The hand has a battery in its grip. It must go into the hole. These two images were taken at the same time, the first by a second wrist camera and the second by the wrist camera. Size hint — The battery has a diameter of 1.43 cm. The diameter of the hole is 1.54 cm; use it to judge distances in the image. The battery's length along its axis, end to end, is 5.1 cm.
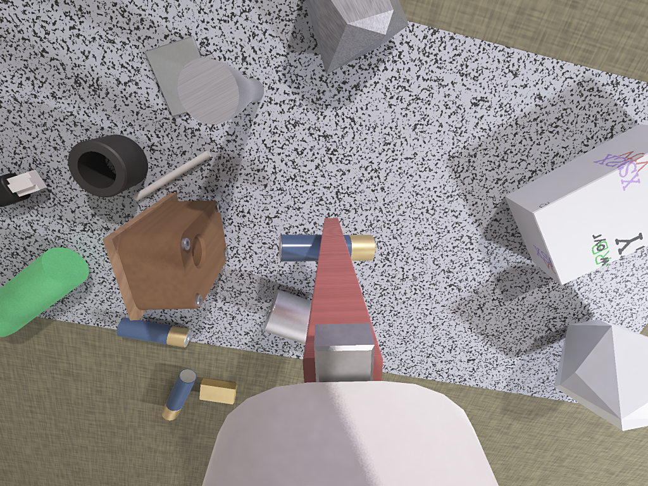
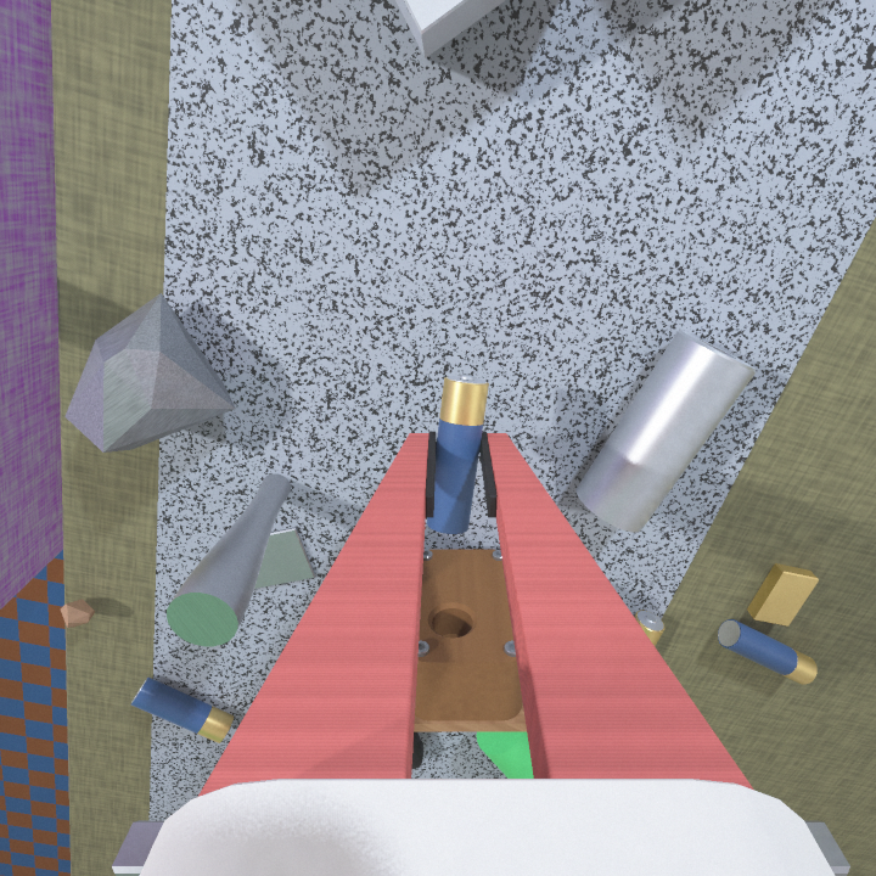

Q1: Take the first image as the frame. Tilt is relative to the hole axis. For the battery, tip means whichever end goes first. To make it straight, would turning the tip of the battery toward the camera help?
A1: No
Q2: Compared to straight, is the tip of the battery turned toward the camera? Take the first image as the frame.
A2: Yes
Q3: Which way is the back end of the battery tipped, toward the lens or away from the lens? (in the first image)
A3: Away from the lens
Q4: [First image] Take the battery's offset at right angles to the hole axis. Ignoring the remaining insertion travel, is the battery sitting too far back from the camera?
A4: No.
